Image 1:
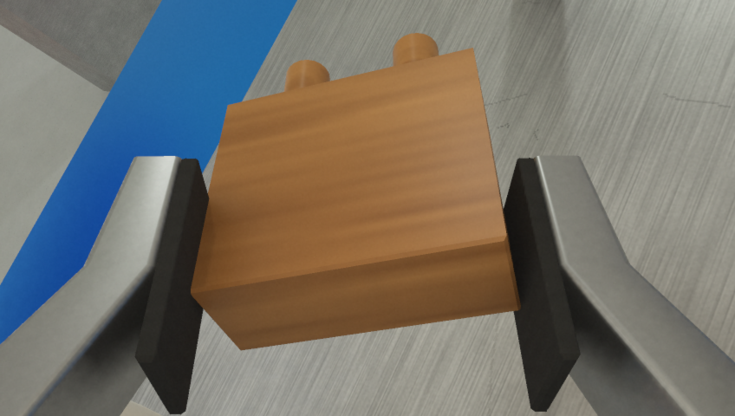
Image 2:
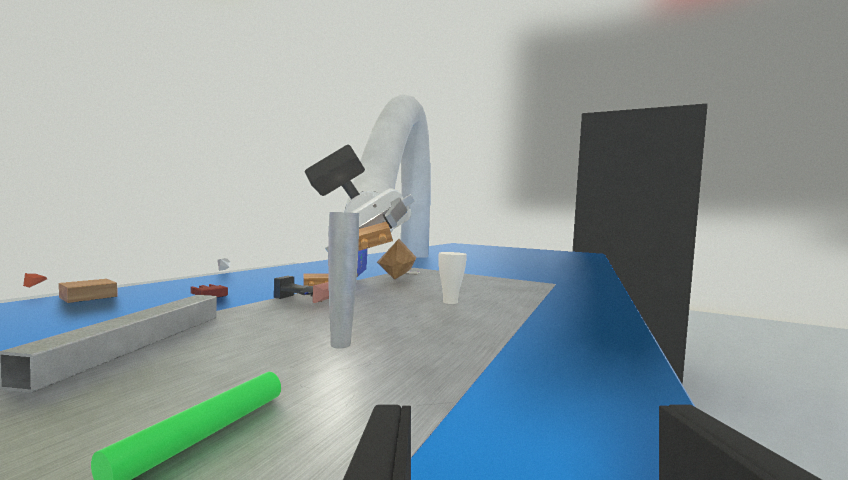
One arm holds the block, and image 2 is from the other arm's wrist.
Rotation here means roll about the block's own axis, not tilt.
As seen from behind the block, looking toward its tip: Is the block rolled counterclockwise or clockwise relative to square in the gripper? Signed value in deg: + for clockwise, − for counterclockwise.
-17

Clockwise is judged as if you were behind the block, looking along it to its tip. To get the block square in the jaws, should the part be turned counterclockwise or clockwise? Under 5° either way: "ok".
clockwise

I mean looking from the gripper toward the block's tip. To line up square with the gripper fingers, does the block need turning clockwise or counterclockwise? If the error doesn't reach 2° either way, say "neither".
clockwise
